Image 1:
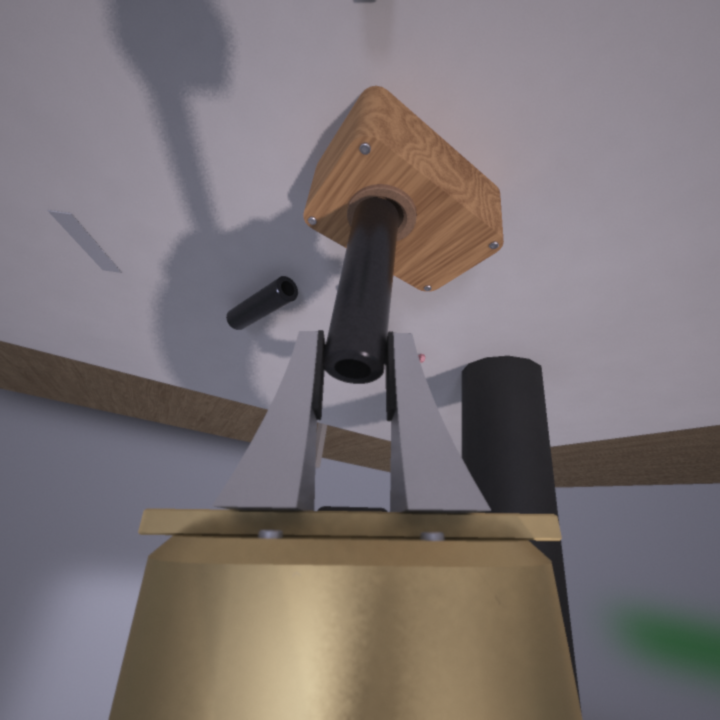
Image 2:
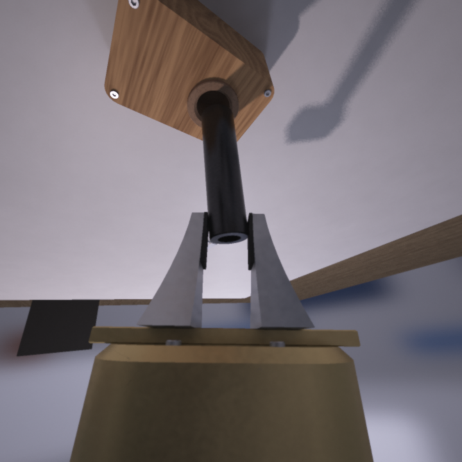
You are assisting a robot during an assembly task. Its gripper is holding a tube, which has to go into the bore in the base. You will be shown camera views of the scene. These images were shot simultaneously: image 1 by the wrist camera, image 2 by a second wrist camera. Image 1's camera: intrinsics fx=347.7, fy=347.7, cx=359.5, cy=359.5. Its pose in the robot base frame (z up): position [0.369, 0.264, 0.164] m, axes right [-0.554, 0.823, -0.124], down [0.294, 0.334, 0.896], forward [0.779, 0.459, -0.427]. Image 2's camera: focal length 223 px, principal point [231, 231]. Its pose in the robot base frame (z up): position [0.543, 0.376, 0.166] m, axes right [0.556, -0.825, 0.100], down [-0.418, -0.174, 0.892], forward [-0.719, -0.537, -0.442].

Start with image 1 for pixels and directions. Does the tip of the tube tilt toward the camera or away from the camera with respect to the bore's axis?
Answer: away
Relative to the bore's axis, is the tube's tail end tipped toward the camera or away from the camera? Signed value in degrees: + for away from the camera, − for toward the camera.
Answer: -7.5
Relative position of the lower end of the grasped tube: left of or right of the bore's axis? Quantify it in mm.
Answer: left, 2.3 mm
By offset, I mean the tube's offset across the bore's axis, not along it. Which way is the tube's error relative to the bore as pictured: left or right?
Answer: Left
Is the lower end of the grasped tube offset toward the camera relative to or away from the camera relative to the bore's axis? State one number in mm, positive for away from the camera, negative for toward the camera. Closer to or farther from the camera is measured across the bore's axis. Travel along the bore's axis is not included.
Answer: -3.4
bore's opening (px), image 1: [381, 218]
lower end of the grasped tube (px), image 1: [376, 218]
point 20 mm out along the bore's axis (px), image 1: [376, 251]
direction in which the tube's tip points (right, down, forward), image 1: [0.12, -0.83, 0.54]
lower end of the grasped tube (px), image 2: [217, 118]
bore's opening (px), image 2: [213, 108]
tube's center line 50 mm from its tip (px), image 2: [224, 188]
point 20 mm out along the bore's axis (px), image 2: [215, 131]
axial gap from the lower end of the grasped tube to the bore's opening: 4.2 mm
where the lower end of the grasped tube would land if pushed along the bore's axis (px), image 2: [217, 113]
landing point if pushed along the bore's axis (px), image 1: [377, 212]
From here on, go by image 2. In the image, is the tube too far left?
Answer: No
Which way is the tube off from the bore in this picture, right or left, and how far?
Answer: Right, 1.9 mm
